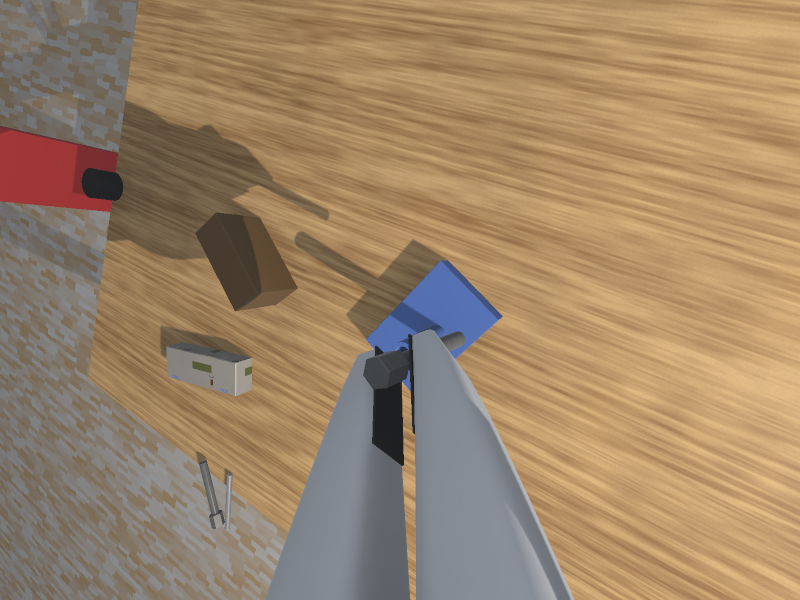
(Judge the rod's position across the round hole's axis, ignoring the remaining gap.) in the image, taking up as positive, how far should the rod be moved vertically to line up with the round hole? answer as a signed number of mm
-10.3 mm
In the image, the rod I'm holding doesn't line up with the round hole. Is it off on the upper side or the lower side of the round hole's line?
upper
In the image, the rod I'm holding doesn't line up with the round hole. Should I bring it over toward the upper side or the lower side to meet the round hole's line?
lower
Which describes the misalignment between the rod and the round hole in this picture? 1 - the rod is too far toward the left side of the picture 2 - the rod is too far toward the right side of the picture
2
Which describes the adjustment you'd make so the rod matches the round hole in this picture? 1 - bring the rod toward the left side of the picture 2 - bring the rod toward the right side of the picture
1
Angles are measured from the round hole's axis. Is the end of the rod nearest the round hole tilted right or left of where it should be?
right
